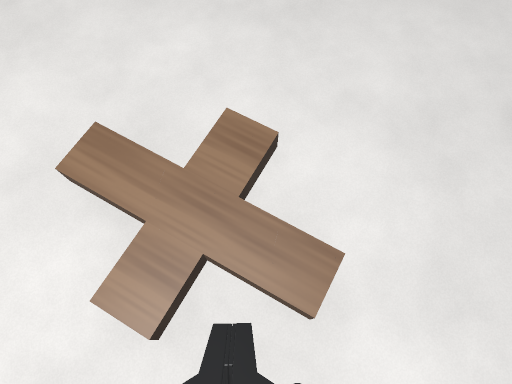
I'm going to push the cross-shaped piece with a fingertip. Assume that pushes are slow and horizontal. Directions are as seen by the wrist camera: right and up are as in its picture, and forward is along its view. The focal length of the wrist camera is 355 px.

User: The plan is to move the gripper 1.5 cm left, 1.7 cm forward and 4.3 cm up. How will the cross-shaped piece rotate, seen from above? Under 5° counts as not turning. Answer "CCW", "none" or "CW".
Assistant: none

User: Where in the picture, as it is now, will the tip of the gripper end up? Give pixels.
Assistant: [201, 233]

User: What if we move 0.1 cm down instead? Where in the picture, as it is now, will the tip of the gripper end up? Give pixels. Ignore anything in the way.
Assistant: [233, 348]

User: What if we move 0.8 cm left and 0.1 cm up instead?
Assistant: [213, 343]

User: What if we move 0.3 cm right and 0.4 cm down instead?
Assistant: [239, 353]

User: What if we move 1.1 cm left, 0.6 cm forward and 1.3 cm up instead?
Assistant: [208, 307]

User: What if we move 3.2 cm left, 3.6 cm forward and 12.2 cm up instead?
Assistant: [175, 70]
